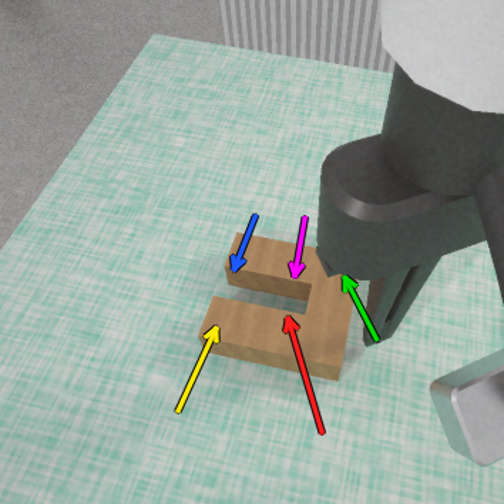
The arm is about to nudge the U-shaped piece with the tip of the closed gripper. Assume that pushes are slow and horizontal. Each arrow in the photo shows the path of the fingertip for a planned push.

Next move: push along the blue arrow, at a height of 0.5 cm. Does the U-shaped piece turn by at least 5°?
Yes
